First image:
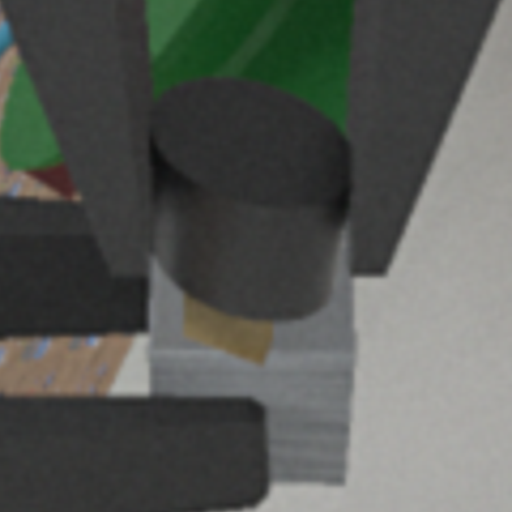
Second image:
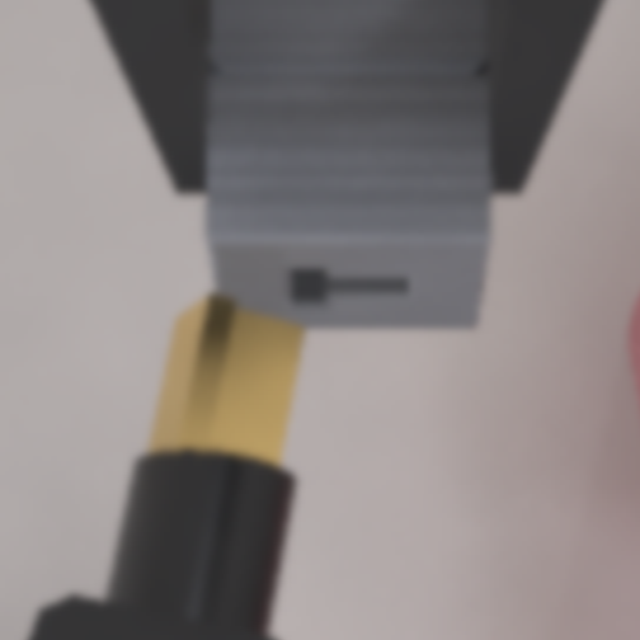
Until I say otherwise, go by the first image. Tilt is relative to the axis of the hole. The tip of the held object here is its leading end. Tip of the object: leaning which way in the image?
Left

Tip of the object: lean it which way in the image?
Right

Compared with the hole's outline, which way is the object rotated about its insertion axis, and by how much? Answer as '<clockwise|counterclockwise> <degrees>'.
clockwise 21.6

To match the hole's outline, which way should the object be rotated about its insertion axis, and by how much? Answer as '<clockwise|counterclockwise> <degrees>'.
counterclockwise 21.6

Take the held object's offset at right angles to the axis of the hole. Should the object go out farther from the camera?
Yes

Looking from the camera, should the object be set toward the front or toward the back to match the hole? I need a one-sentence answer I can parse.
It should be set toward the back.

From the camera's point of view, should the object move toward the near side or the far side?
Toward the far side.

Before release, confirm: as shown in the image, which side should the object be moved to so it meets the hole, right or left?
Right

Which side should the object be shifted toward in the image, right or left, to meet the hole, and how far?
Right, 1.4 mm

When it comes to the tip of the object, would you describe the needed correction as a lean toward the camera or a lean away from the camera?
Toward
